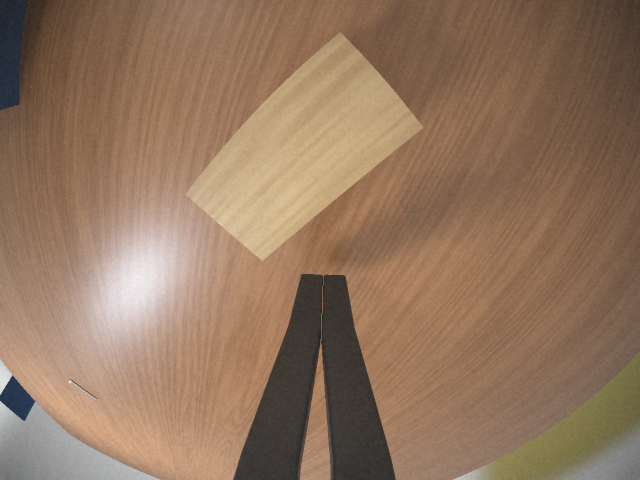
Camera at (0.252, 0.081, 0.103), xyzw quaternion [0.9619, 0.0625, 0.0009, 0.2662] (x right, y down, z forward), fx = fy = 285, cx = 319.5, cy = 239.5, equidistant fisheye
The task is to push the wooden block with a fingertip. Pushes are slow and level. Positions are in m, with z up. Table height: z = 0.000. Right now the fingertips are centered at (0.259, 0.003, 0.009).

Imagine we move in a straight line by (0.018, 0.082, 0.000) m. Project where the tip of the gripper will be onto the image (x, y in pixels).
(409, 88)

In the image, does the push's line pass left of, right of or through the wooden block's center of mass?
Right of it

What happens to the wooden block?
It slides, and turns counterclockwise by about 20° (seen from above).

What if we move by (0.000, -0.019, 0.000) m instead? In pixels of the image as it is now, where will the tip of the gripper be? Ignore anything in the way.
(318, 314)

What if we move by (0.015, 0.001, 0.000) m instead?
(358, 286)

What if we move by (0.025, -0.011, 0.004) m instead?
(374, 313)
